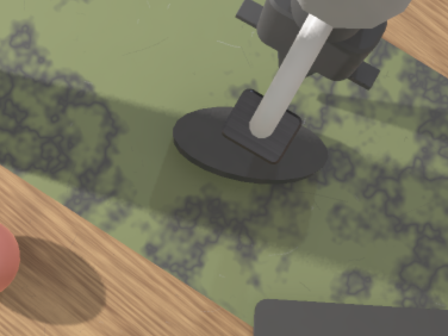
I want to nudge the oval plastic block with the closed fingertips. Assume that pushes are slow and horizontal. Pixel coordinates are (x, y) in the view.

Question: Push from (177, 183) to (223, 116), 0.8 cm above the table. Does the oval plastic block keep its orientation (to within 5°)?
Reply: No
